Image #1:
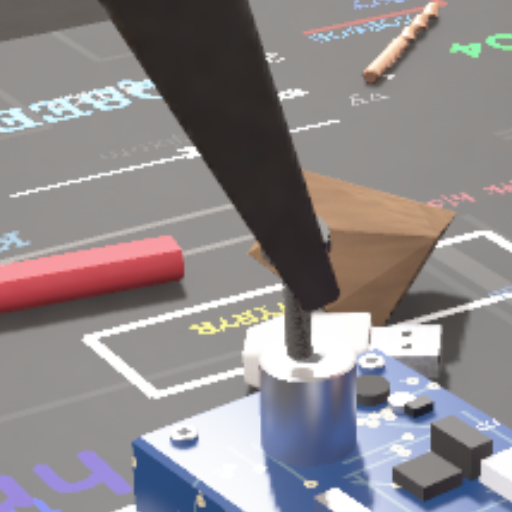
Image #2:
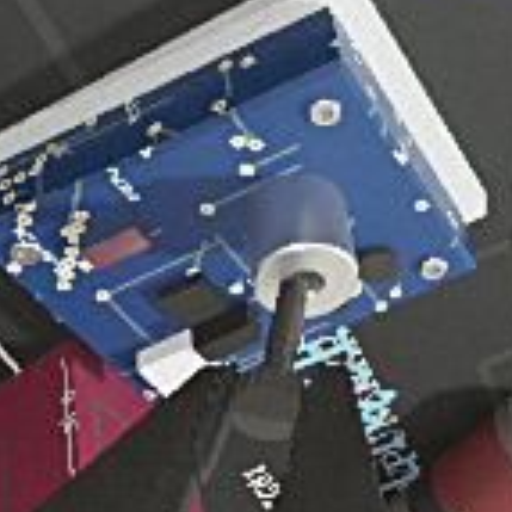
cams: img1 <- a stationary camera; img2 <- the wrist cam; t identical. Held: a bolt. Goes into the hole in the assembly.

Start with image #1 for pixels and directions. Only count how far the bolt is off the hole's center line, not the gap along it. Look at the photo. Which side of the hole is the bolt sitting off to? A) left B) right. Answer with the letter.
A
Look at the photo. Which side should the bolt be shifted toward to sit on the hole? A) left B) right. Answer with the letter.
B
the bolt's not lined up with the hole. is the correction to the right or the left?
to the right
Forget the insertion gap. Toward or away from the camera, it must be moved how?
Away from the camera
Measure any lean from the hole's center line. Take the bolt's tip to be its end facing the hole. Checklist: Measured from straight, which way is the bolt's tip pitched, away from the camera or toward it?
The tip is pitched 14° away from the camera.
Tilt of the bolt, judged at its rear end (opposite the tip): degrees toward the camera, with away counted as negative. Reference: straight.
14°
